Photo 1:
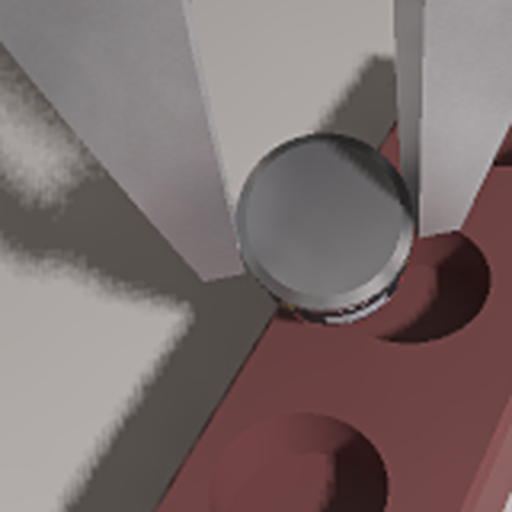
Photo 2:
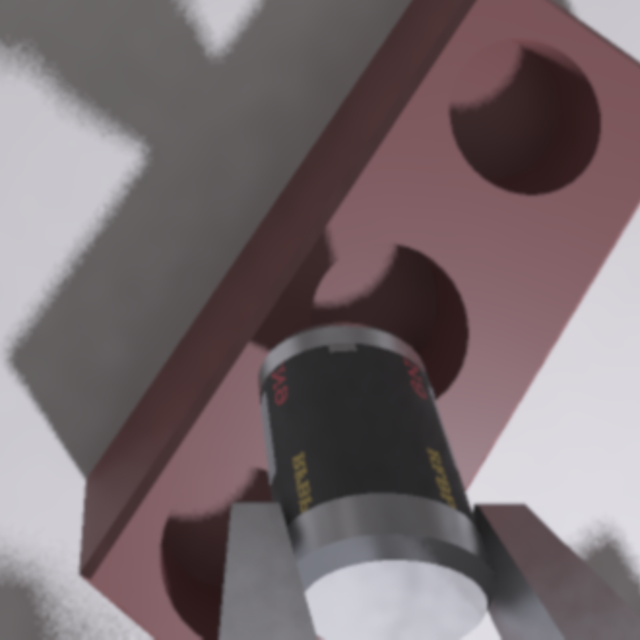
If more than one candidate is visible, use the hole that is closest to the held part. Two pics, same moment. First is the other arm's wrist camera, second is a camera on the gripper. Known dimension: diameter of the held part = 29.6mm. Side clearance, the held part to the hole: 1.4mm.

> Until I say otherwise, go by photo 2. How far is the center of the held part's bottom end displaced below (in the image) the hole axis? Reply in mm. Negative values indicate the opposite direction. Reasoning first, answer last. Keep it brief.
Leading end at [337, 369], hole at [389, 327]
Gap along the axis ≈ 15.0 mm
Pushed straight in, it lands at [315, 331]
Its miss has a component of 4.8 px down in the image
Scale that way ≈ 5.28 px/mm
Offset = 4.8 / 5.28 = 0.9 mm
Final answer: 0.9

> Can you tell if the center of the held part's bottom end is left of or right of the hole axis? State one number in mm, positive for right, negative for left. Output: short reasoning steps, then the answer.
Leading end at [337, 369], hole at [389, 327]
Gap along the axis ≈ 15.0 mm
Pushed straight in, it lands at [315, 331]
Its miss has a component of 74.6 px left
Scale that way ≈ 4.89 px/mm
Offset = 74.6 / 4.89 = 15.3 mm
Final answer: -15.3

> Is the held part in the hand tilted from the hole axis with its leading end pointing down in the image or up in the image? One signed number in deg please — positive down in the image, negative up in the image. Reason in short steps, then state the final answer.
Leading end at [337, 369]
30 mm back along its center line: [385, 580]
If it were straight, that would be at [402, 479]
The difference has a component of 126.2 px down in the image
At about 7.85 px/mm, that's 126.2 / 7.85 = 16.1 mm
Its tail end leans asin(16.1 / 30) = 32° that way, so its leading end points up in the image
Final answer: -32
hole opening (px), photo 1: [411, 279]
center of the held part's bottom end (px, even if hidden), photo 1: [330, 249]
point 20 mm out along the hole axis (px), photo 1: [405, 212]
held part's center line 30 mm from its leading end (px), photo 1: [324, 221]
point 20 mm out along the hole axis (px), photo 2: [432, 378]
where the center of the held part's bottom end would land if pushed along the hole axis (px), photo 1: [338, 298]
